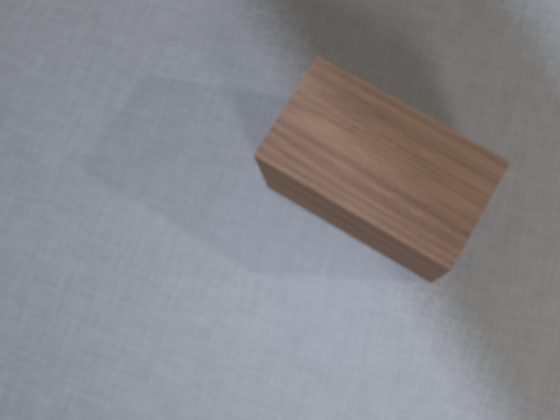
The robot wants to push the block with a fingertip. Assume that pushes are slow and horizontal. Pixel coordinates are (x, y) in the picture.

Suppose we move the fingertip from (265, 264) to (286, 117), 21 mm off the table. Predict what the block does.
It slides, and turns clockwise by about 35° (seen from above).
